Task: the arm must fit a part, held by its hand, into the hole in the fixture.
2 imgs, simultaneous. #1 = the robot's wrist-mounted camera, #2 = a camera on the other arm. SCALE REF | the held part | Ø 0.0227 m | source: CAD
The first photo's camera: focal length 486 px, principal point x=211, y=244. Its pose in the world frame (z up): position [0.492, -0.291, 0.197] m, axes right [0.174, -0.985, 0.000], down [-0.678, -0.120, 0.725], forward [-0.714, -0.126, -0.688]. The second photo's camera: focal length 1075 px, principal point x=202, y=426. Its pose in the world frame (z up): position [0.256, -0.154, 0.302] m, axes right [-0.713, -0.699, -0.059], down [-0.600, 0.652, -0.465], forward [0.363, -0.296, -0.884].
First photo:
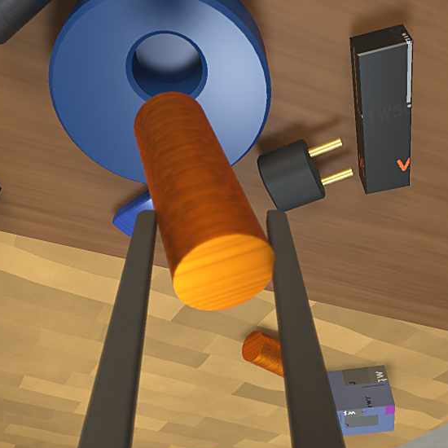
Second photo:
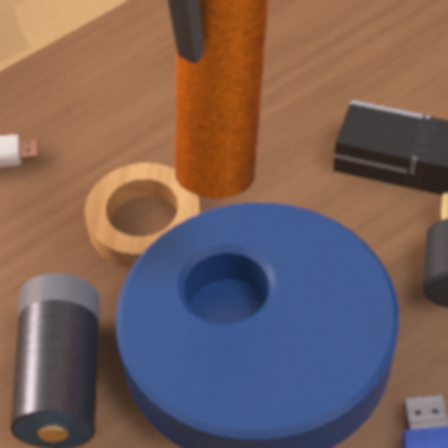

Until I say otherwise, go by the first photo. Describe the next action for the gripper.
Tilt the part's rear end 13° to the left and 6° further from the camera, pivoting on its leading end. Move the part 3 mm to the left and 5 mm further from the camera. Then guide it straight in.
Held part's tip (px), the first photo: x=170, y=126
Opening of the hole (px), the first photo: x=166, y=71
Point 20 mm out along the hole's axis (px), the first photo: x=163, y=99
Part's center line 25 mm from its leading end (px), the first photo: x=186, y=170
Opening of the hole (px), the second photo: x=226, y=283
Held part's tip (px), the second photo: x=214, y=174
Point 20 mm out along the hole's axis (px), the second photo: x=223, y=244
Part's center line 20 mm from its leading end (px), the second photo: x=217, y=111
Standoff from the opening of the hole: 45 mm
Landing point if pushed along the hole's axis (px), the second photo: x=221, y=268
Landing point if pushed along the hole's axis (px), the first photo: x=177, y=59
